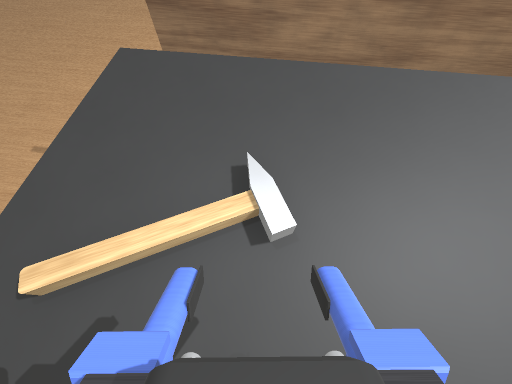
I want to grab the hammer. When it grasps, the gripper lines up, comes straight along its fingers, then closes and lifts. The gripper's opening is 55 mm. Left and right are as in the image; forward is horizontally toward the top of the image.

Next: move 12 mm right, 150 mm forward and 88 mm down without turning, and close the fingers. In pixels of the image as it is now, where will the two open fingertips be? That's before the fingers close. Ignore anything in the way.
[243, 151] and [289, 151]

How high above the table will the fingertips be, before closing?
26 mm

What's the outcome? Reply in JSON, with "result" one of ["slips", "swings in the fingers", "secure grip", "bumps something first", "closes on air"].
{"result": "swings in the fingers"}
